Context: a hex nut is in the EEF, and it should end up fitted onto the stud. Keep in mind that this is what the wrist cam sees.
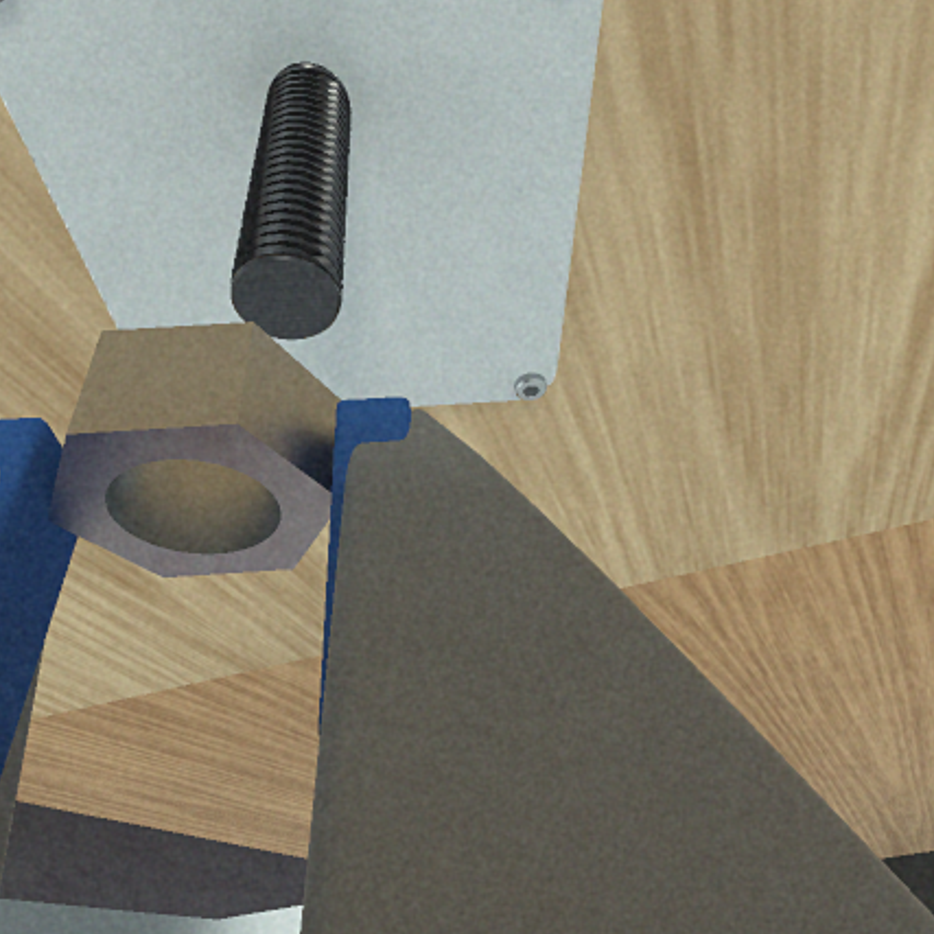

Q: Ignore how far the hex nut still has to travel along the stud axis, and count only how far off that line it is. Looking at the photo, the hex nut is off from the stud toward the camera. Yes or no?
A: Yes
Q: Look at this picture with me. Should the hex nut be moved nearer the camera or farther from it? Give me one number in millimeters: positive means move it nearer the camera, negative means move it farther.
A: -3.9 mm
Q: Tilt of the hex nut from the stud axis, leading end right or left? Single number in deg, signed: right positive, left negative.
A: 0.0
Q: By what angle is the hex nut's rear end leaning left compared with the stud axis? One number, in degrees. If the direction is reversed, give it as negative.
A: 0.0
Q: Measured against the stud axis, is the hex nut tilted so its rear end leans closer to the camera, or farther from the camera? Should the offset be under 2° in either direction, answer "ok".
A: ok
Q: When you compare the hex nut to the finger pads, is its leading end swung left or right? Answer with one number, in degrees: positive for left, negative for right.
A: 0.0
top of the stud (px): x=285, y=302
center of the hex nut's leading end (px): x=214, y=409
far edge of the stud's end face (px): x=278, y=340
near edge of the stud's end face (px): x=293, y=259
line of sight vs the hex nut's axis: 49.5°
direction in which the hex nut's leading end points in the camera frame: [-0.06, -0.78, 0.62]
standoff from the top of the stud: 19.8 mm
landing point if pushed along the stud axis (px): x=241, y=262
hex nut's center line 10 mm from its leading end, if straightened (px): x=195, y=508
